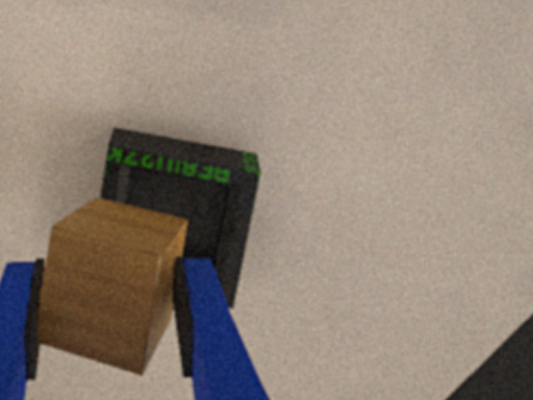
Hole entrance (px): [171, 228]
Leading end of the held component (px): [133, 255]
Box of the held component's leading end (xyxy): [80, 196, 187, 317]
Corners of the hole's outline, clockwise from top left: [129, 173], [230, 192], [212, 283], [114, 263]
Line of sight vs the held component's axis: 21°
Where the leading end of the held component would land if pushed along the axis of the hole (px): [139, 222]
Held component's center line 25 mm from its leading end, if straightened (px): [117, 344]
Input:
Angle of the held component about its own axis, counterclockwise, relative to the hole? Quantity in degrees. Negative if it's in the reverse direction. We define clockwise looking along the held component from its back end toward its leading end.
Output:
1
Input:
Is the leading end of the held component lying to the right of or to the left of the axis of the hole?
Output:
Left
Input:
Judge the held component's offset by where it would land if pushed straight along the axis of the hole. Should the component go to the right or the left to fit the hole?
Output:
It should go to the right.
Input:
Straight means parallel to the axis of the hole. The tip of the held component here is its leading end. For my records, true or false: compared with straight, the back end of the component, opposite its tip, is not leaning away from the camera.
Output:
True
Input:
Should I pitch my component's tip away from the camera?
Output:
No.
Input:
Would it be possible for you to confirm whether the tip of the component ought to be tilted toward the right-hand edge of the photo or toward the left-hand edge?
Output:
It ought to be tilted toward the left-hand edge.
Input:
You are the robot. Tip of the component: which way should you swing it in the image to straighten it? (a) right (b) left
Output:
b
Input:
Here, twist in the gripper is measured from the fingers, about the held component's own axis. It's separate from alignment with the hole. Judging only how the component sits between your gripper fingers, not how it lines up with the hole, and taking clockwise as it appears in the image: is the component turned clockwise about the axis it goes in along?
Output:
Yes
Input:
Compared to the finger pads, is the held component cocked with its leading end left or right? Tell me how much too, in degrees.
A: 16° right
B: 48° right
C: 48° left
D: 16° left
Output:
A
